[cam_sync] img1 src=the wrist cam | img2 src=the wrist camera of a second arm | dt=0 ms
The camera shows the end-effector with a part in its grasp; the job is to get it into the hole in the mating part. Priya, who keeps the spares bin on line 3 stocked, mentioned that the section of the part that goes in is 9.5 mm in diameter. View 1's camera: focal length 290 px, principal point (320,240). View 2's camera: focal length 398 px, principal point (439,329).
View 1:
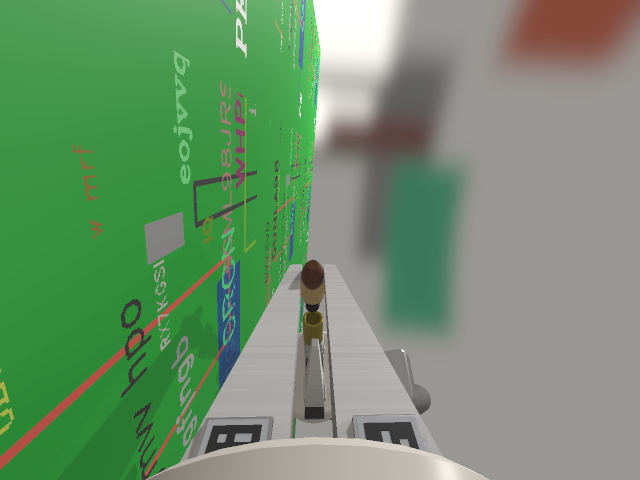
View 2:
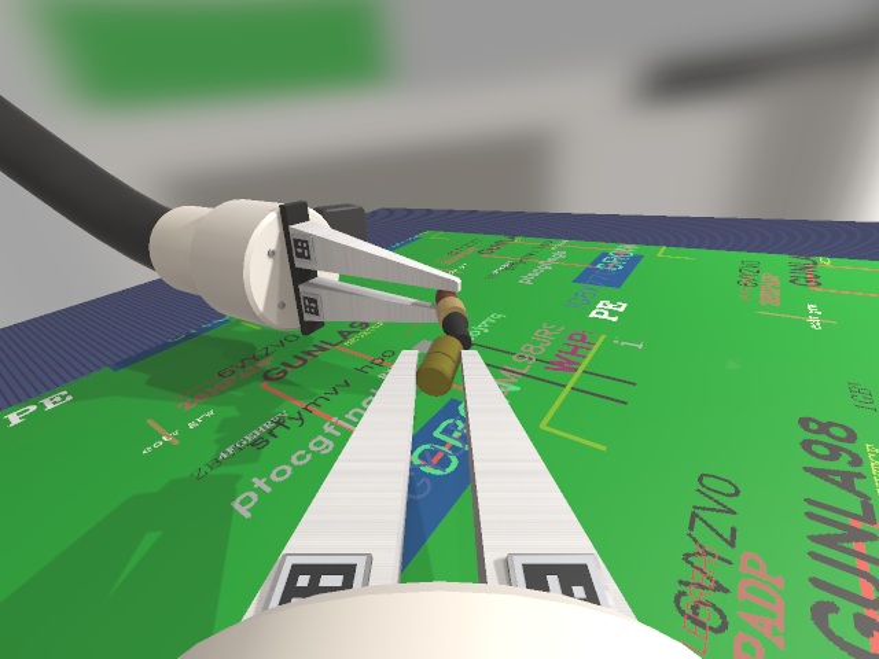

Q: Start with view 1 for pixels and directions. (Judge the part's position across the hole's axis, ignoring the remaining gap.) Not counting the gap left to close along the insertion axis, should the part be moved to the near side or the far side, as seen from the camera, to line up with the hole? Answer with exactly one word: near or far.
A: near
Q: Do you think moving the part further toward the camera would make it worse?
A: No
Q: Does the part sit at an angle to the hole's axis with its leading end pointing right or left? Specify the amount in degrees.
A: 0°
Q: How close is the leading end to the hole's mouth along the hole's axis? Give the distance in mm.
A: 7.3 mm
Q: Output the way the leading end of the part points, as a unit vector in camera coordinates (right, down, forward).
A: [-0.02, 0.52, 0.85]
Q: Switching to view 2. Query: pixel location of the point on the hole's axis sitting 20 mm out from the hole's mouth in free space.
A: (456,328)
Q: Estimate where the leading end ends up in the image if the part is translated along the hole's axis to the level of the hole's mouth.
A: (458,351)
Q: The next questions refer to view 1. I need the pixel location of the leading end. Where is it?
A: (312,305)
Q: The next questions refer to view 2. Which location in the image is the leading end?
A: (461,343)
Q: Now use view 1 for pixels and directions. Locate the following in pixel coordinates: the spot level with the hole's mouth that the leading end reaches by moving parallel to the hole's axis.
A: (312,312)
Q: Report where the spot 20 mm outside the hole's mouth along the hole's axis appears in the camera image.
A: (312,298)
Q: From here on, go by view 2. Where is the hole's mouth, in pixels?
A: (447,349)
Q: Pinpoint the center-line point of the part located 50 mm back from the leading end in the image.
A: (446,299)
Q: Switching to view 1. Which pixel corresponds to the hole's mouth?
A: (312,318)
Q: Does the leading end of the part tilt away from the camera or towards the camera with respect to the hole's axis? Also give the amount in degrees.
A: away, 20°
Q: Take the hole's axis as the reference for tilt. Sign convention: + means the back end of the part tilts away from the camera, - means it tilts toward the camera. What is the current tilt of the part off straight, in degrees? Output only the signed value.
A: -20
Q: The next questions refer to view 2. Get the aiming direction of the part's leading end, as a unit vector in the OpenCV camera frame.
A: [0.12, 0.45, -0.88]
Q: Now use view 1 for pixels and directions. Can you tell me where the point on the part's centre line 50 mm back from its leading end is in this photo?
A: (312,275)
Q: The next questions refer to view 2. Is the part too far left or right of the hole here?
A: right
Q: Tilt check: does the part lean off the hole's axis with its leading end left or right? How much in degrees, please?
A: right, 19°
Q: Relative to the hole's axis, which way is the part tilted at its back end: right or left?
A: left
